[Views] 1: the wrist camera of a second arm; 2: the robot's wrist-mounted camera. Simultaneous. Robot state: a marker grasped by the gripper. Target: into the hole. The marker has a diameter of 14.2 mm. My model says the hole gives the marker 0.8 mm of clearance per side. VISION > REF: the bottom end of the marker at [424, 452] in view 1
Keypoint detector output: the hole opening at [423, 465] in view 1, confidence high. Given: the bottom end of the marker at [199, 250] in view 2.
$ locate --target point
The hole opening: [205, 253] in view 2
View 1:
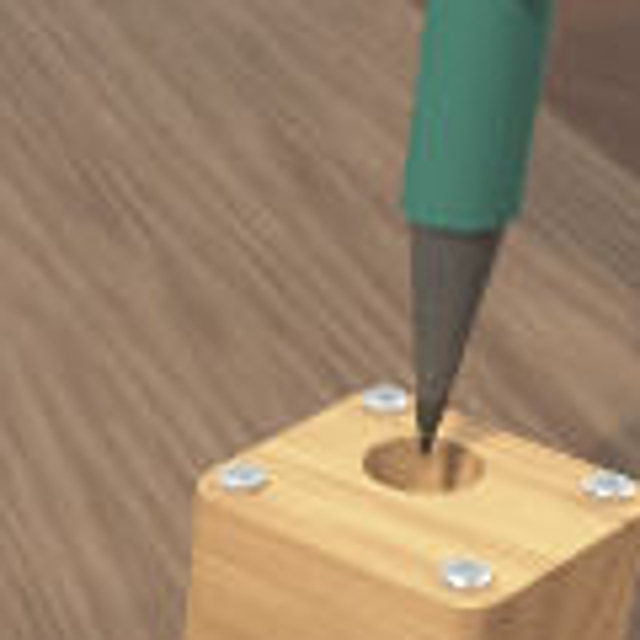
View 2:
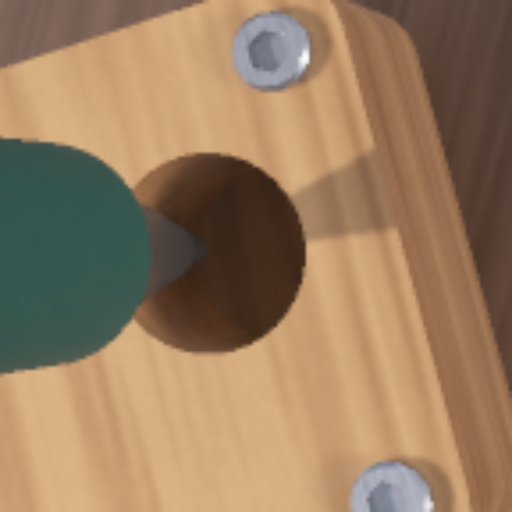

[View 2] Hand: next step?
It's lined up and straight, so slide it straight in.
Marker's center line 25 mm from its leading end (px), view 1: [451, 267]
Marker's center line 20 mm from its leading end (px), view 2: [110, 252]
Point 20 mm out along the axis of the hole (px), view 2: [118, 256]
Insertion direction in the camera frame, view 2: [0.46, -0.01, 0.89]
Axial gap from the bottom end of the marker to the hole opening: 1.6 mm
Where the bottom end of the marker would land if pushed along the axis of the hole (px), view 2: [206, 250]
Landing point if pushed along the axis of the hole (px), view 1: [422, 464]
